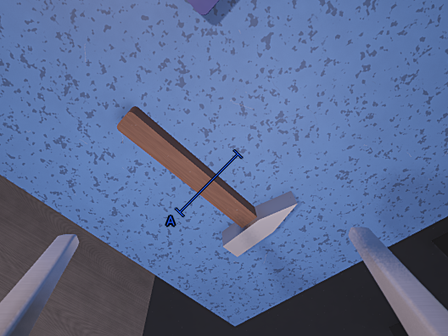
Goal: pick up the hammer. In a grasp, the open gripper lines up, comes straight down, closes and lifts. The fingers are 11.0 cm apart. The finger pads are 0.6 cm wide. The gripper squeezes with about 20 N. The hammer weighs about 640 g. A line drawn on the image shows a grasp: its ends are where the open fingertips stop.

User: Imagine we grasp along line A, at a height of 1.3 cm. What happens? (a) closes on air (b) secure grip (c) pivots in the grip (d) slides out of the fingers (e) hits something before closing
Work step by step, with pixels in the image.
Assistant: Open fingertips: (179, 212) and (237, 154)
Way in: clear.
The fingers overlap it by 0.9 cm from their tips.
Width at the pads: 2.5 cm
Once gripped, the pads press on it head-on.
Weight: about 640 g
Center of mass: (248, 221), 7.9 cm horizontally from the middle of where it's gripped
That's more twist than the pads can resist.
Answer: c
